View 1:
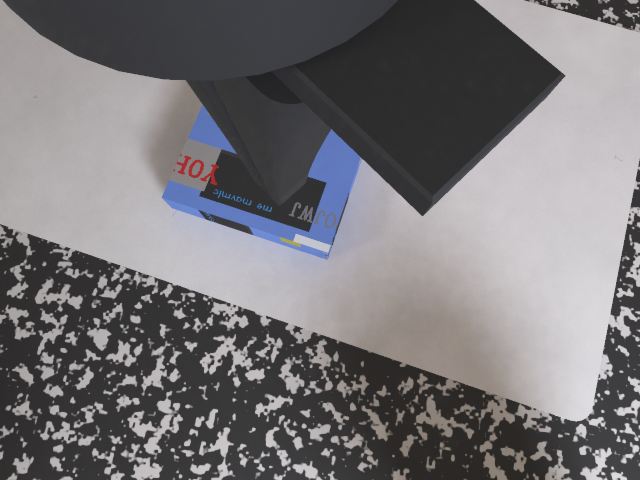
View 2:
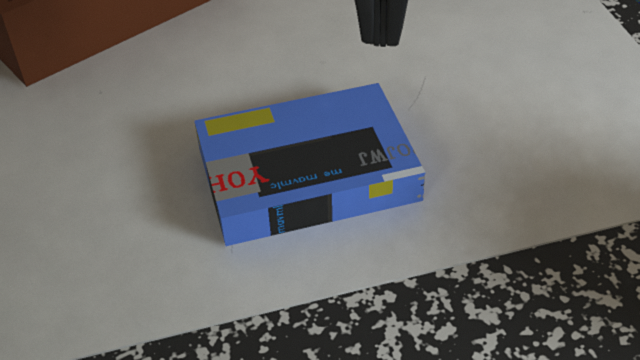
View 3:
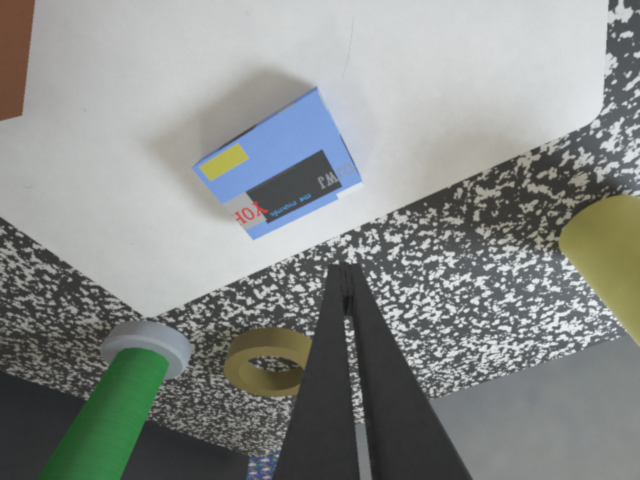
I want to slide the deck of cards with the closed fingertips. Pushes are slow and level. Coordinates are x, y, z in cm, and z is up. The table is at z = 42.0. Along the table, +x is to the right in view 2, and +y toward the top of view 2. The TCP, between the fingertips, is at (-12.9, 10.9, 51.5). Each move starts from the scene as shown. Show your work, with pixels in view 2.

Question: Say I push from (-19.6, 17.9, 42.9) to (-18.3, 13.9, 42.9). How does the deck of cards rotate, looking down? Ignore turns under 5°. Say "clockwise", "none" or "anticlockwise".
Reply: Center of mass: (306, 159)
Path: (240, 95) to (261, 149)
Looking along the push, its line passes 1.8 cm right of the center of mass.
Pushing on the right turns it counterclockwise.
Answer: anticlockwise

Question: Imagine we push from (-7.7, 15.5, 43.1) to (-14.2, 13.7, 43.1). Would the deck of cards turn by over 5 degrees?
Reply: Center of mass: (306, 159)
Path: (481, 119) to (348, 148)
The line of the push goes through the center of mass.
That leaves almost no lever to turn it.
Answer: No.
